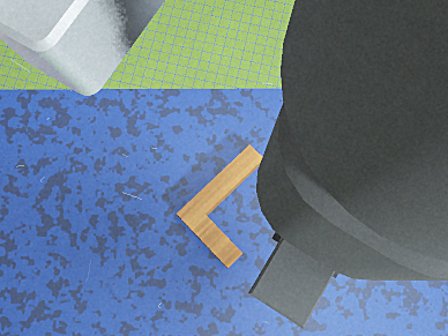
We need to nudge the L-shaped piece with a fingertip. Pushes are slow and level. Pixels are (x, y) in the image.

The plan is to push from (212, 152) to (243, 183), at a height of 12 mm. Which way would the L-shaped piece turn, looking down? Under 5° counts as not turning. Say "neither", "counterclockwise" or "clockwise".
clockwise
